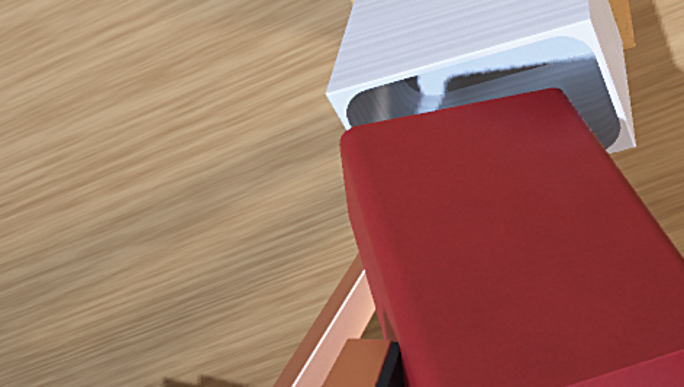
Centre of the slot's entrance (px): (485, 122)
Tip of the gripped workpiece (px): (459, 155)
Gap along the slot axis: 8.5 mm
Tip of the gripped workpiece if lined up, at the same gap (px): (483, 148)
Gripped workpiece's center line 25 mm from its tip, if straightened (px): (449, 246)
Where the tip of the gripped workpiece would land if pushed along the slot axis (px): (462, 129)
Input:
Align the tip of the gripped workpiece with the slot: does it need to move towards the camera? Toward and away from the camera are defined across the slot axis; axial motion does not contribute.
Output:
Yes
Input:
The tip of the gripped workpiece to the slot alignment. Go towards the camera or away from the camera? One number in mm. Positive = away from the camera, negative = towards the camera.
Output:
-2.4
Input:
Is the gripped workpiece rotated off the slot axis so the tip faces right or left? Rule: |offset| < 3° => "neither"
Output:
Left
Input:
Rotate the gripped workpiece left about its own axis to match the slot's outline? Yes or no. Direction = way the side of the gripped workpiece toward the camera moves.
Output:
Yes
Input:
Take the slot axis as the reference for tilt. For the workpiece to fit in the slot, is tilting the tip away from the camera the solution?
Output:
No
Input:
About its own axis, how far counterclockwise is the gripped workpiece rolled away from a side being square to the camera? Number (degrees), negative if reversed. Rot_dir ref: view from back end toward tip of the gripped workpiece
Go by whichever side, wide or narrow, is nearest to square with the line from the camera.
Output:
-18.3
